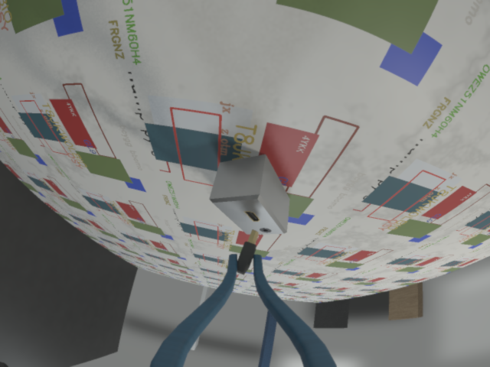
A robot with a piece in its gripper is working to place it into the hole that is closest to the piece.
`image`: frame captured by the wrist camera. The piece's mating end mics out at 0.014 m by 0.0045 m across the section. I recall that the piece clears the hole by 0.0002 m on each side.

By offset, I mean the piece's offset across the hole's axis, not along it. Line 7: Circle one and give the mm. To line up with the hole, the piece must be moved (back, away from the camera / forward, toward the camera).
Forward, toward the camera, 6.4 mm
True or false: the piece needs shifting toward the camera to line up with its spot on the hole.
True
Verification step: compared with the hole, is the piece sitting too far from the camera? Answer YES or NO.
YES
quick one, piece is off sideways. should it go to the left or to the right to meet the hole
to the left
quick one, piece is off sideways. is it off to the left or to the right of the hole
to the right
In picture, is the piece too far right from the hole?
Yes
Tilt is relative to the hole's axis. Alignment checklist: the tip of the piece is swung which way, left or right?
right
